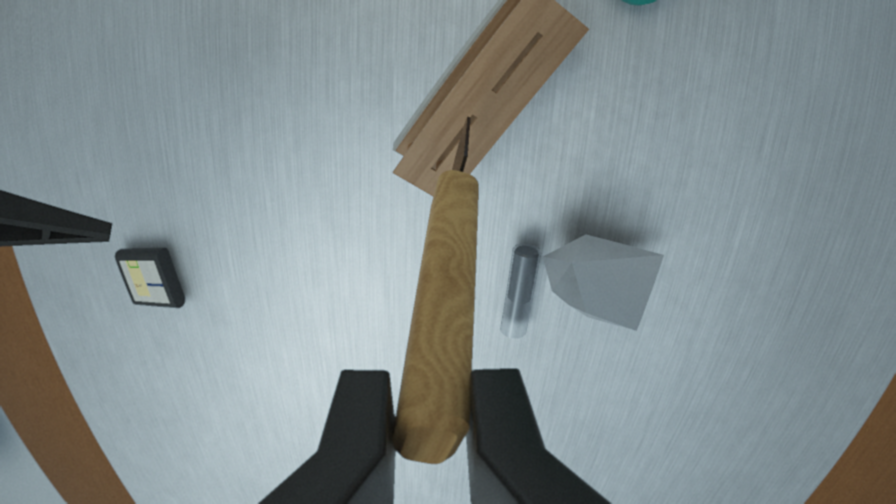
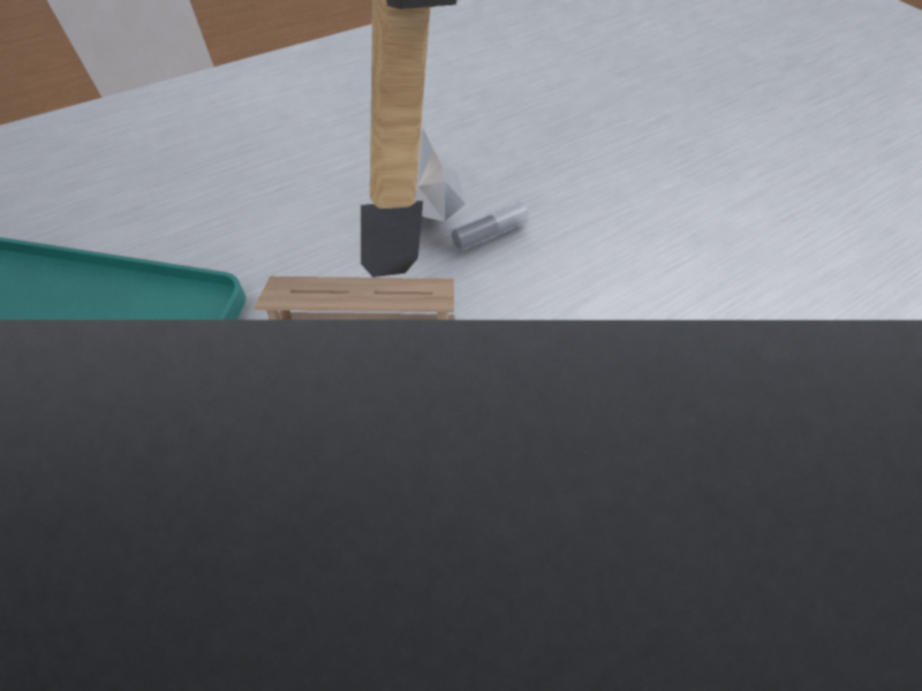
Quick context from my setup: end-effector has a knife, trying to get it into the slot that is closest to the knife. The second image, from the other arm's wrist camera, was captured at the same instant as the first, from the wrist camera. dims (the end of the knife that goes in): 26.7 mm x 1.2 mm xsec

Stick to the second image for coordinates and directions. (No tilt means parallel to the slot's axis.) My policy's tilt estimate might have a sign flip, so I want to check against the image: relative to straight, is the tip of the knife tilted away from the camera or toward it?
The tip is tilted away from the camera.
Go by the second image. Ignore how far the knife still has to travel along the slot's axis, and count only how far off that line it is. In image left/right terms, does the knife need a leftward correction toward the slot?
No
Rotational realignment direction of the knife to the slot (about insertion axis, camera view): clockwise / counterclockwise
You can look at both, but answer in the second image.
clockwise
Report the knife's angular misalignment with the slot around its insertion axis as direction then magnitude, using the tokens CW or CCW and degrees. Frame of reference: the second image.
CCW 22
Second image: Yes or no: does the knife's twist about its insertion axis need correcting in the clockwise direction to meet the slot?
Yes
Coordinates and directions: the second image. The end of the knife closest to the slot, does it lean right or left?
It leans left.
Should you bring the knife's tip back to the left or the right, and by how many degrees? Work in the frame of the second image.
The right, 6°
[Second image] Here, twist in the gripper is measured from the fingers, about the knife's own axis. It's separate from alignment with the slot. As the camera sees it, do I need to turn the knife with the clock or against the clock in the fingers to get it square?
against
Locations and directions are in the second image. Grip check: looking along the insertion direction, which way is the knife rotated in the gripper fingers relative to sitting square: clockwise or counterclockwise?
Clockwise
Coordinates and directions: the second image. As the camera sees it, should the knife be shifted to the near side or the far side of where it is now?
the far side
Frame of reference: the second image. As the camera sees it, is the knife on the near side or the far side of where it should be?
the near side
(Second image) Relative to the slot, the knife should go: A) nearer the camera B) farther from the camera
B
